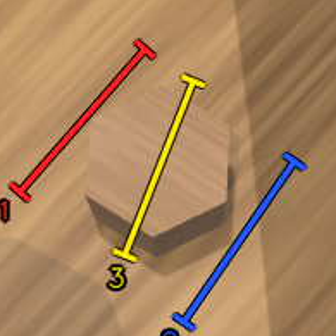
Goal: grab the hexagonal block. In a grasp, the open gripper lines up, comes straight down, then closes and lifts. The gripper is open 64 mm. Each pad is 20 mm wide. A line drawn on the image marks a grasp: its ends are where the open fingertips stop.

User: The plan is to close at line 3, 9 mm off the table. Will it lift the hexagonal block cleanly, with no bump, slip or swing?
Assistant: Yes
